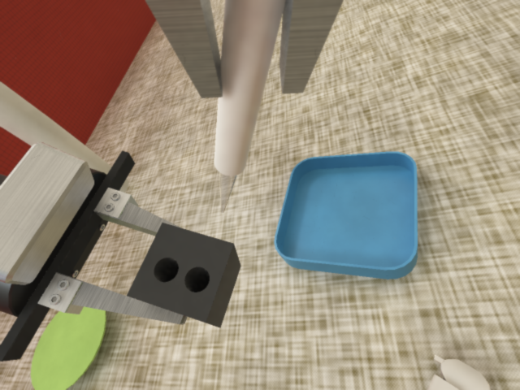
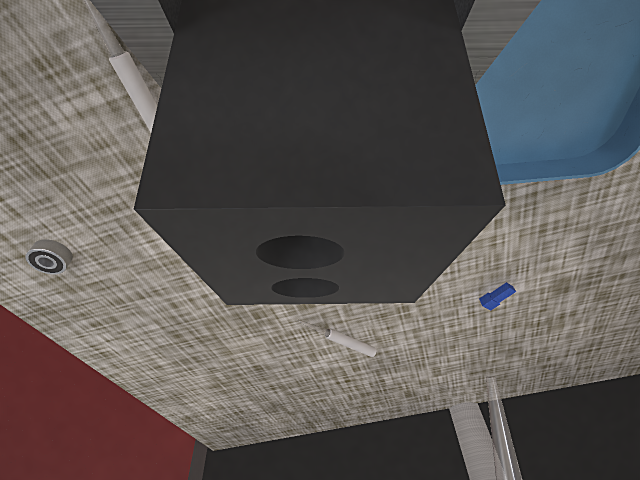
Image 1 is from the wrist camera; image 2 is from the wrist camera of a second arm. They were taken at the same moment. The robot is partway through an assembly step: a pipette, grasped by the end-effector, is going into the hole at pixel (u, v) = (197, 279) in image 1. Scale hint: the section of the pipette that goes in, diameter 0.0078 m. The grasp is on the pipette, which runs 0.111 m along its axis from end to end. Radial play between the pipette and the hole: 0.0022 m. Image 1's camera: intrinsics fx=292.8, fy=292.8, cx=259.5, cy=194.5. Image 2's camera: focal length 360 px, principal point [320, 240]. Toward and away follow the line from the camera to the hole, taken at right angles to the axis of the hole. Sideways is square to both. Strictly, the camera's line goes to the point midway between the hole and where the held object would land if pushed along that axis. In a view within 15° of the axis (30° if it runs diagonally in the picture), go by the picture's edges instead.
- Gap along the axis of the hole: 15.1 mm

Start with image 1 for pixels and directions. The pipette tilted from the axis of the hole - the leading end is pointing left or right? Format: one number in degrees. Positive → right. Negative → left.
-10
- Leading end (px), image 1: [222, 211]
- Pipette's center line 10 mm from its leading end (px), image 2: [502, 440]
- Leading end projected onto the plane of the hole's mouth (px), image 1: [226, 222]

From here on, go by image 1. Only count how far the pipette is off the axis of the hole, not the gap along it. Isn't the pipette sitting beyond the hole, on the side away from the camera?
Yes
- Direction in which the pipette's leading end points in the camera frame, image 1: [-0.17, 0.46, 0.87]
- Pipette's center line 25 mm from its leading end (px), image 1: [226, 186]
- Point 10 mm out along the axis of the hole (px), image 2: [305, 345]
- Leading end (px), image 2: [490, 377]
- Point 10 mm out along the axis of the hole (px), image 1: [192, 275]
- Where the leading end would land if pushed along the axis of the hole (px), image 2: [474, 292]
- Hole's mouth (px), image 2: [305, 288]

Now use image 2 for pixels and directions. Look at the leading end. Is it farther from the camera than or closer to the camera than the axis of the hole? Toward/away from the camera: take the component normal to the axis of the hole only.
Farther

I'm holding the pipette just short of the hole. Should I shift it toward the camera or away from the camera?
I should shift it toward the camera.
